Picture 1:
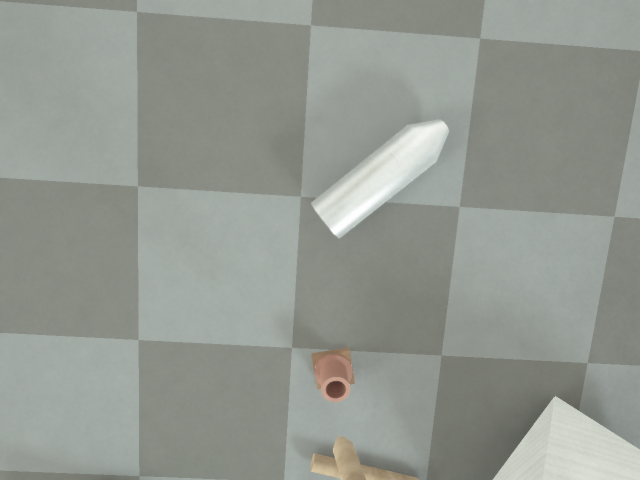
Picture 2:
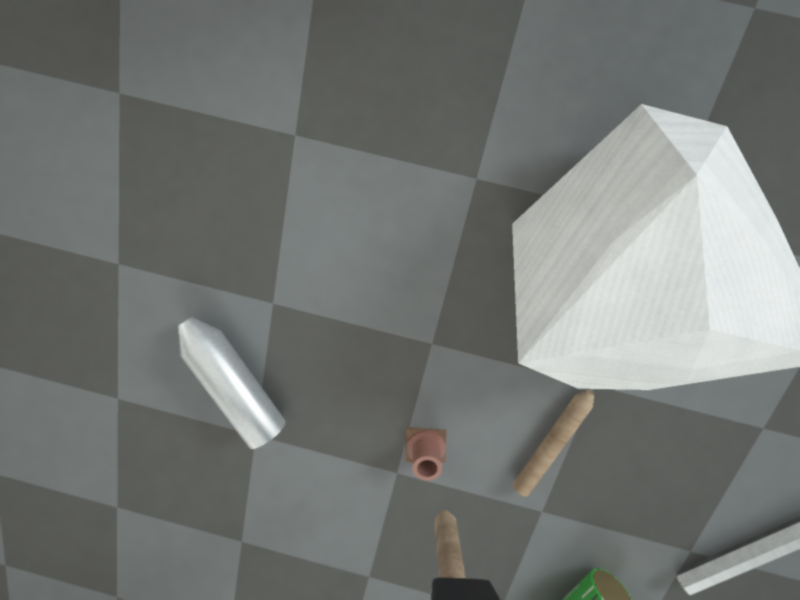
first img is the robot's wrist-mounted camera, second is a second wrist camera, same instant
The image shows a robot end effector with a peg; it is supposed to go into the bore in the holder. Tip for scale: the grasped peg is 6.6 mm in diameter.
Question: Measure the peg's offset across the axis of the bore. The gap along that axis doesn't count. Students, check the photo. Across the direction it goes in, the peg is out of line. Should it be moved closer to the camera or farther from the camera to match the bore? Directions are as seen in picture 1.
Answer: Closer

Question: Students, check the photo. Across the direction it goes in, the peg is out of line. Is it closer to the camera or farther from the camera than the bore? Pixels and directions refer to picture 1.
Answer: Farther

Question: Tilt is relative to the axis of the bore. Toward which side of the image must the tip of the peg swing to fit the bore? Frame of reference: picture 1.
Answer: Right

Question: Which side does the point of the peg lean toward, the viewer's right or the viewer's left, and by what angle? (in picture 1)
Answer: The viewer's left, 8°

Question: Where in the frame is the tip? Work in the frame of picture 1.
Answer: (340, 439)

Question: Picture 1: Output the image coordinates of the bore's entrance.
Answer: (335, 389)

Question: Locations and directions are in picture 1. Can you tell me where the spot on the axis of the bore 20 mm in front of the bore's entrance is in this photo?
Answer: (340, 428)

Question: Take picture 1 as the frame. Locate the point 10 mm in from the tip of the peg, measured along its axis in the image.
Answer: (348, 463)

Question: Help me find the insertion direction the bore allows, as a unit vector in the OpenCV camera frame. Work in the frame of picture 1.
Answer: [-0.04, -0.29, 0.96]

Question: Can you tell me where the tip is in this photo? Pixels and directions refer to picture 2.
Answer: (444, 513)

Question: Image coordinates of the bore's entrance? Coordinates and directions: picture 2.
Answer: (427, 468)

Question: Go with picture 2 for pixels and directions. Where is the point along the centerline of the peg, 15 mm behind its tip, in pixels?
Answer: (448, 548)

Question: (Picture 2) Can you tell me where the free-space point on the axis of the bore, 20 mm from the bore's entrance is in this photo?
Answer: (429, 512)

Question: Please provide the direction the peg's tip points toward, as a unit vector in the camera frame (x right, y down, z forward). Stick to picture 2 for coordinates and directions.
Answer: [0.00, -0.21, 0.98]

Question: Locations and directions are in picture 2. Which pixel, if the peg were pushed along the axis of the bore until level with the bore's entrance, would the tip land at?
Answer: (440, 470)

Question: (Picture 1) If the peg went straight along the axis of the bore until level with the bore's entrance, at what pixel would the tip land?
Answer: (335, 400)

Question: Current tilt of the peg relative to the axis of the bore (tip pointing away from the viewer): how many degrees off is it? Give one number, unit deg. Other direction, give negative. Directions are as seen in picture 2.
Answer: 8
